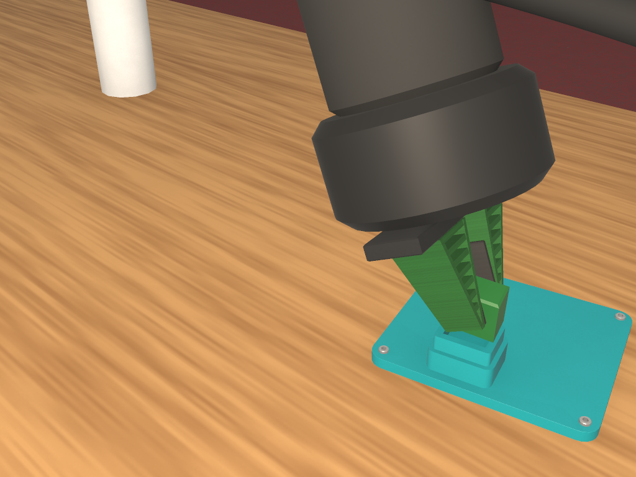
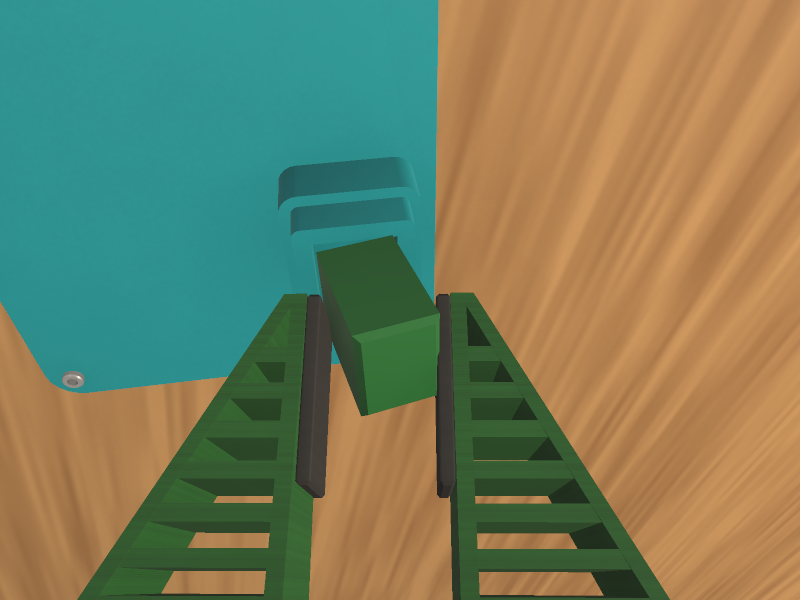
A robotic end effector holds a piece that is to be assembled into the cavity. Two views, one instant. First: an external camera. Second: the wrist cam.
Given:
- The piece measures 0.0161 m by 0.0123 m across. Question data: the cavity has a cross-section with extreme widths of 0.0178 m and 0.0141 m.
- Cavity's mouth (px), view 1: (470, 330)
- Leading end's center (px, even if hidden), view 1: (478, 326)
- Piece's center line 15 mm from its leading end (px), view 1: (482, 301)
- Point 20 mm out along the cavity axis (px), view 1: (475, 290)
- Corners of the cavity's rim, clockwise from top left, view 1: (455, 314), (496, 328), (485, 347), (443, 333)
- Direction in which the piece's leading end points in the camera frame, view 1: [0.06, 0.74, 0.67]
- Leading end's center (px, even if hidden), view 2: (357, 280)
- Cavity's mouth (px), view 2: (358, 281)
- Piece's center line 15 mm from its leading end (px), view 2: (385, 339)
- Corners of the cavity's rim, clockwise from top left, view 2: (310, 244), (397, 236), (400, 314), (322, 323)
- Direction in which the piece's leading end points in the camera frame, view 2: [-0.33, -0.60, 0.73]
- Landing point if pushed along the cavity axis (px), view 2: (355, 267)
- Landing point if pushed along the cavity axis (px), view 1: (477, 332)
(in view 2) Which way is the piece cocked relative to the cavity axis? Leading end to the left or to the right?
Left
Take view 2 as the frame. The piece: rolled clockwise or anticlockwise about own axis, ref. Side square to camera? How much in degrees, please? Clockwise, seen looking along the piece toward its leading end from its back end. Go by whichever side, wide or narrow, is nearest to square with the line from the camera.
16° clockwise
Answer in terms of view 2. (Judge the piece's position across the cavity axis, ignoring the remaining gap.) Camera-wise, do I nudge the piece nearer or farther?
farther
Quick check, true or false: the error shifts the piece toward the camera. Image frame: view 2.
True
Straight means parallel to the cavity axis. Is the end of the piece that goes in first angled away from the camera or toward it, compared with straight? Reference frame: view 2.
away
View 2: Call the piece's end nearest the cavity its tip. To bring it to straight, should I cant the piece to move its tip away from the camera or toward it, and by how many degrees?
Tip toward the camera, 3°
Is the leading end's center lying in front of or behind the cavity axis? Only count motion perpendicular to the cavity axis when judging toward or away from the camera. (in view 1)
In front
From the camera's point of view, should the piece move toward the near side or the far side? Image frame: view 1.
Toward the far side.
